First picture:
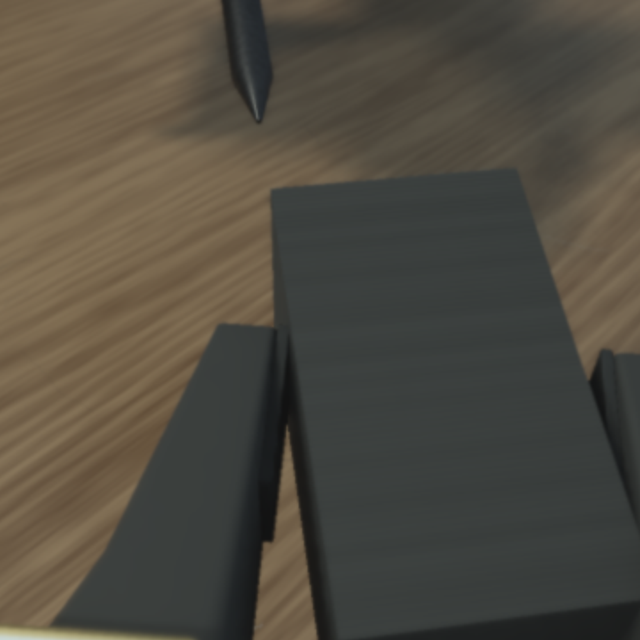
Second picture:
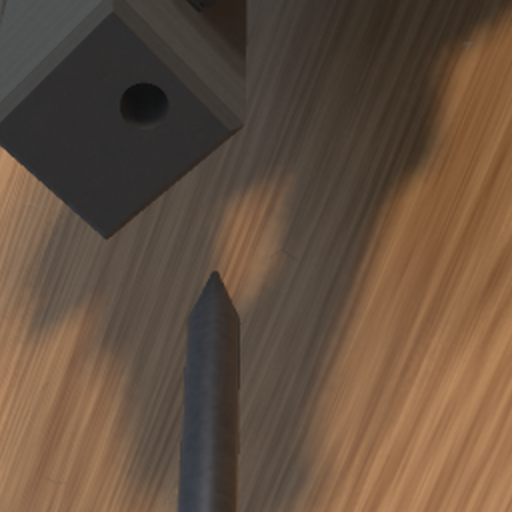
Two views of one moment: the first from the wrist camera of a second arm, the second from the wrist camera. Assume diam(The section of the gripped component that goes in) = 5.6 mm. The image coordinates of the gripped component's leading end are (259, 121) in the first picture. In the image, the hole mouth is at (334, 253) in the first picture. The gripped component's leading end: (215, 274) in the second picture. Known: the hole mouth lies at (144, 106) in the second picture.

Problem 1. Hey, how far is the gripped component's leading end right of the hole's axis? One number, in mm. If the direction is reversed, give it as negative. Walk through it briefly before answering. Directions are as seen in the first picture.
Tip at (259, 121), hole at (334, 253)
Gap along the axis ≈ 29.3 mm
Pushed straight in, it lands at (286, 304)
Its miss has a component of 55.8 px left
Scale that way ≈ 9.24 px/mm
Offset = 55.8 / 9.24 = 6.0 mm
Final answer: -6.0

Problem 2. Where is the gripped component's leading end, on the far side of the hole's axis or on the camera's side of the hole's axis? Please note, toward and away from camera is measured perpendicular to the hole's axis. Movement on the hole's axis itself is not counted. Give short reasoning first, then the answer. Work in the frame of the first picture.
The first picture: tip at (259, 121), hole at (334, 253)
The second picture: tip at (215, 274), hole at (144, 106)
Let g be the gap along the axis, d the offset away from the first picture's camera, and s the offset to the right in the first picture
s ≈ -6.0 mm
In the first picture it looks 18.0 mm out along the axis: 0.77 g - 0.64 d - 0.02 s = 18.0
In the second picture it looks 15.9 mm out along the axis: 0.5 g + 0.63 d + 0.59 s = 15.9
Solving: g = 29.4 mm, d = 7.5 mm
Final answer: far side

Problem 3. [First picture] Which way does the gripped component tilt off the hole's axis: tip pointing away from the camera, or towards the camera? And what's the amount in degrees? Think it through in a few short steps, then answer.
Tip at (259, 121)
20 mm back along its center line: (243, 20)
If it were straight, that would be at (243, 20)
The difference has a component of 0.0 px away from the camera
At about 5.95 px/mm, that's 0.0 / 5.95 = 0.0 mm
Its tail end leans asin(0.0 / 20) = 0° that way
Final answer: 0 degrees

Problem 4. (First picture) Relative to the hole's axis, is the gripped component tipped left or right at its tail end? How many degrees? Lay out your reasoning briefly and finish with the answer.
Tip at (259, 121)
20 mm back along its center line: (243, 20)
If it were straight, that would be at (243, 20)
The difference has a component of 0.0 px left
At about 7.32 px/mm, that's 0.0 / 7.32 = 0.0 mm
Its tail end leans asin(0.0 / 20) = 0° that way
Final answer: 0 degrees
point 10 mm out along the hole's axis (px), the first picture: (321, 184)
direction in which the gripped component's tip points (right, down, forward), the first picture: [0.15, 0.79, -0.59]
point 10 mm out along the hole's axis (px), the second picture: (139, 153)
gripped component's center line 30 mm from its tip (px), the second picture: (208, 471)
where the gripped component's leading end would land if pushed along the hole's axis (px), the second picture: (220, 124)
